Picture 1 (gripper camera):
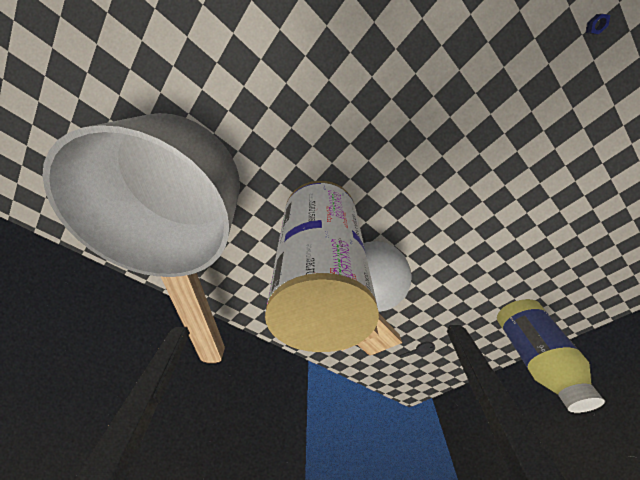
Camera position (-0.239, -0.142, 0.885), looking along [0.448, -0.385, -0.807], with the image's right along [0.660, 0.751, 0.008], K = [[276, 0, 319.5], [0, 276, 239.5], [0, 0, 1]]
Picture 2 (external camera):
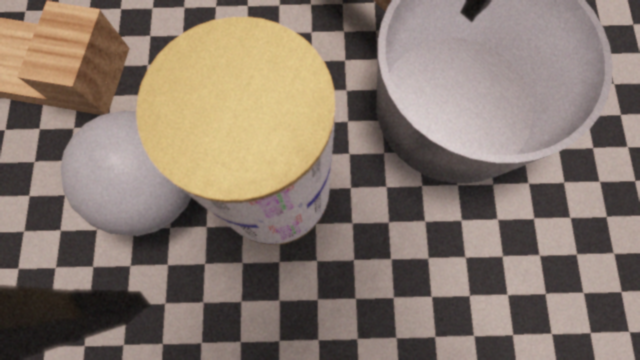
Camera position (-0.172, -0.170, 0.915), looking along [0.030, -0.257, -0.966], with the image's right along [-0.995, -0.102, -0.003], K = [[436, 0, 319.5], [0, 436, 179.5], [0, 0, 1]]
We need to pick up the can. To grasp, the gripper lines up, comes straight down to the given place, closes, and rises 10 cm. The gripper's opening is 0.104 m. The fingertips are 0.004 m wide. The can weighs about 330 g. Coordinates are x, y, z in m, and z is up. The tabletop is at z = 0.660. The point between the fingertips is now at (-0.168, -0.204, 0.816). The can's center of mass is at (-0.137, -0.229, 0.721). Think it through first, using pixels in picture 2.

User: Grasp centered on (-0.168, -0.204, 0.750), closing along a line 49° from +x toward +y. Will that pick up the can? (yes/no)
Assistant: Open fingertips: (216, 297) and (413, 118)
Their height above the table: 0.090 m
Way in: clear.
Between the pads: nothing. They close 0.004 m to the side of it.
Answer: no
